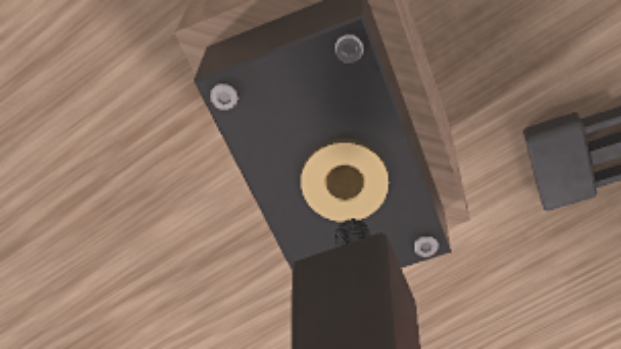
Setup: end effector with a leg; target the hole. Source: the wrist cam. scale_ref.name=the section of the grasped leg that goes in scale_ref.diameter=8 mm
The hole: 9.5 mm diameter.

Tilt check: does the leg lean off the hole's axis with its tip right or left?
left

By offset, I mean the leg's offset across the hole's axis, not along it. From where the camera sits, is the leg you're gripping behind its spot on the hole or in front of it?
In front

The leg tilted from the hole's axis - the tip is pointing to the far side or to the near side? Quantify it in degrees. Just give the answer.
3° to the near side

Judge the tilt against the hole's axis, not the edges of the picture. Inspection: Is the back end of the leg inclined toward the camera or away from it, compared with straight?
The back end is inclined 3° away from the camera.

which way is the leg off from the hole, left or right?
right

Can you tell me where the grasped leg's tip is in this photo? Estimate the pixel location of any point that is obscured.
(352, 232)

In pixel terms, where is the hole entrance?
(344, 183)

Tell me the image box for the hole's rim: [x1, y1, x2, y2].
[325, 166, 363, 200]

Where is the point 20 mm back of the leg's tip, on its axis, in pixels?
(355, 286)

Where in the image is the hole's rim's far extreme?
(344, 200)

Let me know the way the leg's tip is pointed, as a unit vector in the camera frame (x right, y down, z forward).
[-0.04, -0.65, 0.76]

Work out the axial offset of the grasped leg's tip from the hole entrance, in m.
0.026

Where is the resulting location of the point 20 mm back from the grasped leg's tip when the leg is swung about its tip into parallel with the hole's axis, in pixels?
(352, 283)

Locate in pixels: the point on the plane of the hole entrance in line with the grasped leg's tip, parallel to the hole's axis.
(352, 178)
